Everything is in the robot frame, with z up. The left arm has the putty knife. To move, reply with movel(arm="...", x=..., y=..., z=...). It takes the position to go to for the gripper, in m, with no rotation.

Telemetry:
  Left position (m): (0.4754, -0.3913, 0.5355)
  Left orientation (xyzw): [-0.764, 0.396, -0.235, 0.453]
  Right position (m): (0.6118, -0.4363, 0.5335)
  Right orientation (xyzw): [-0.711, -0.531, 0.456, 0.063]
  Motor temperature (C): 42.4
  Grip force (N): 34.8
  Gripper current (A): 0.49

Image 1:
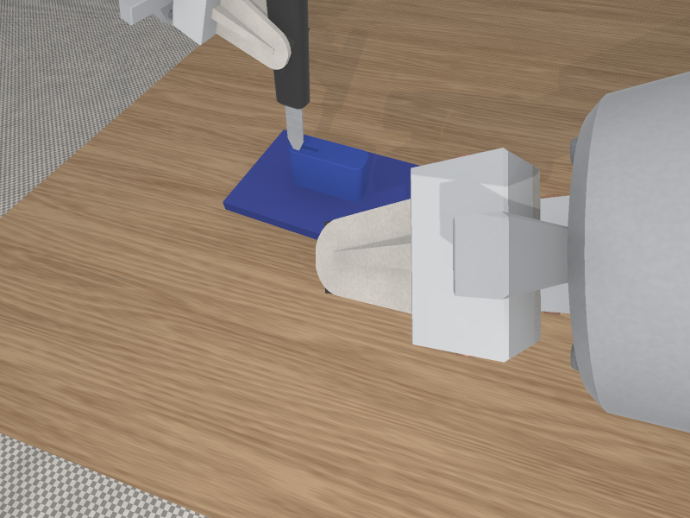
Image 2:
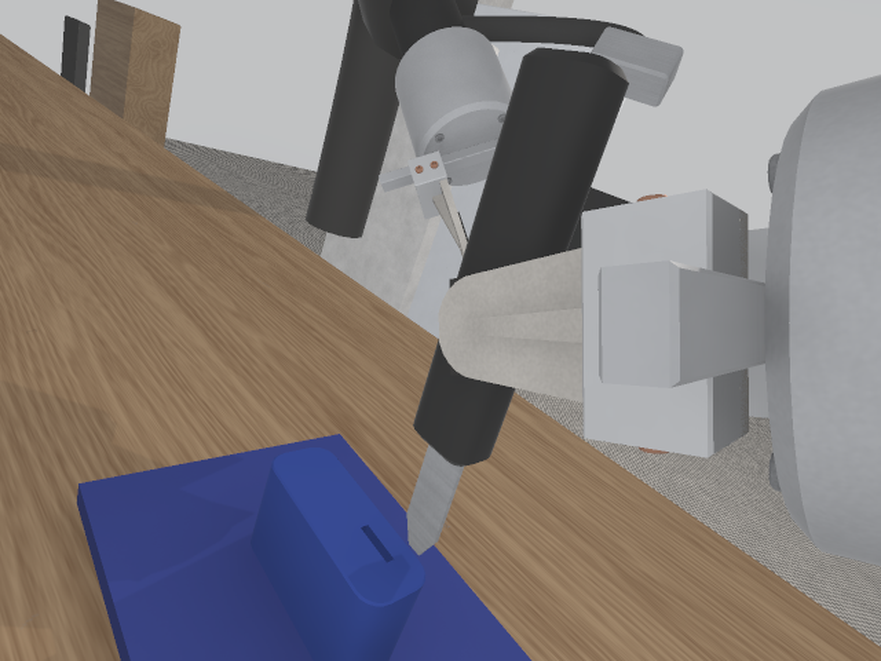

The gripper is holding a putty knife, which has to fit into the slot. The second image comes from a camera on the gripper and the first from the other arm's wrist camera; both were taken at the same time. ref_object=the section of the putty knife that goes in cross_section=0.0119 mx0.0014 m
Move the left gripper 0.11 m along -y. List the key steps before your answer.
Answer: Now at (0.4754, -0.3913, 0.5355)
Move by (0.0000, -0.1100, 0.0000)
x: 0.4754 + 0.0000 = 0.4754
y: -0.3913 - 0.1100 = -0.5013
z: 0.5355 + 0.0000 = 0.5355
Answer: movel(arm="left", x=0.4754, y=-0.5013, z=0.5355)
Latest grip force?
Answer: 34.8 N
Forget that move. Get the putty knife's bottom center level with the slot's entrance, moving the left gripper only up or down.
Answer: movel(arm="left", x=0.4754, y=-0.3913, z=0.5334)
